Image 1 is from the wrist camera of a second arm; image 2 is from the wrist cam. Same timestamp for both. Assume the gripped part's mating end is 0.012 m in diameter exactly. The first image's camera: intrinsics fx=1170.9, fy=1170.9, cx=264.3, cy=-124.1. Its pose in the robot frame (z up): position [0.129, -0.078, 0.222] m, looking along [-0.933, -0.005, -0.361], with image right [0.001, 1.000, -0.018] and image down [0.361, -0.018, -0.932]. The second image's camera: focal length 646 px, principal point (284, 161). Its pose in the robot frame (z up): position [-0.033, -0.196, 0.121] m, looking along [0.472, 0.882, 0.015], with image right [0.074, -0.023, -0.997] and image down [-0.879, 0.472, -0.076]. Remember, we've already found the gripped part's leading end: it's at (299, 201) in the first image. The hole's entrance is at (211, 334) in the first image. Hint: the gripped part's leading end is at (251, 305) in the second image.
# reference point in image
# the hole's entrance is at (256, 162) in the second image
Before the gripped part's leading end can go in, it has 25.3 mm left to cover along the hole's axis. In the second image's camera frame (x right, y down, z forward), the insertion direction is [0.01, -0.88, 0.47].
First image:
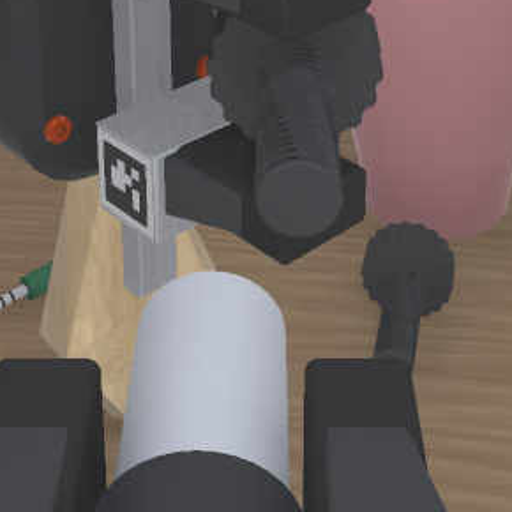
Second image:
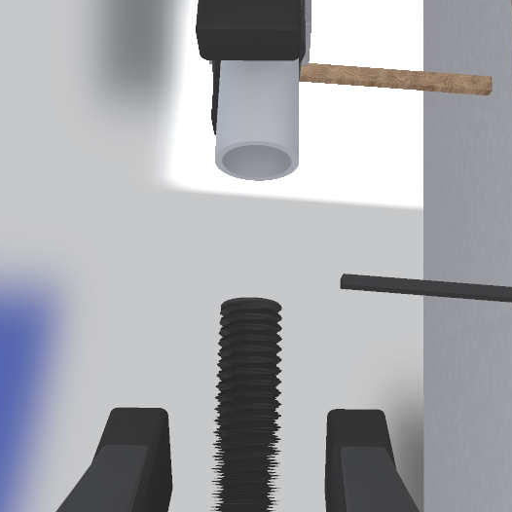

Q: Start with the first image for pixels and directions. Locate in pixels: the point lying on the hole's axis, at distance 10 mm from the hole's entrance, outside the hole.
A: (215, 278)
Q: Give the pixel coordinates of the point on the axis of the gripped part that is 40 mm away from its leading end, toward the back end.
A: (294, 64)
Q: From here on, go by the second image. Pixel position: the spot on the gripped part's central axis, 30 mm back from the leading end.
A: (245, 481)
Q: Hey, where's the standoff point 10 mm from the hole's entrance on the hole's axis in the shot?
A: (255, 209)
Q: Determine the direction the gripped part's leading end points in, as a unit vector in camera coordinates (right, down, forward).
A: [0.01, -0.89, 0.46]
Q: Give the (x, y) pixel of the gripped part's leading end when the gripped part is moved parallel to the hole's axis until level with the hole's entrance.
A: (254, 185)
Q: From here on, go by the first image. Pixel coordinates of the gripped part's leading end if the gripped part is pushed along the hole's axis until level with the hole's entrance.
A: (306, 328)
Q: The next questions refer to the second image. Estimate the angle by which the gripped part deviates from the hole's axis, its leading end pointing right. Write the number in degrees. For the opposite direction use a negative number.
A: 0
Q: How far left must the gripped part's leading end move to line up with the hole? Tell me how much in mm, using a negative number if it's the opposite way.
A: -0.3
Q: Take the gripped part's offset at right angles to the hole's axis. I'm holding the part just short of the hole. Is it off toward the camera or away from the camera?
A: It's off away from the camera.
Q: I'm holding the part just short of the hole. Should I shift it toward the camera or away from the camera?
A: I should shift it toward the camera.
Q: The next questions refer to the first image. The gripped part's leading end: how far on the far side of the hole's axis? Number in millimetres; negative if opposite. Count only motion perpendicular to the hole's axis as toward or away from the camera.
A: -0.8
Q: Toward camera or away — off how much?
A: 0.8 mm toward the camera.
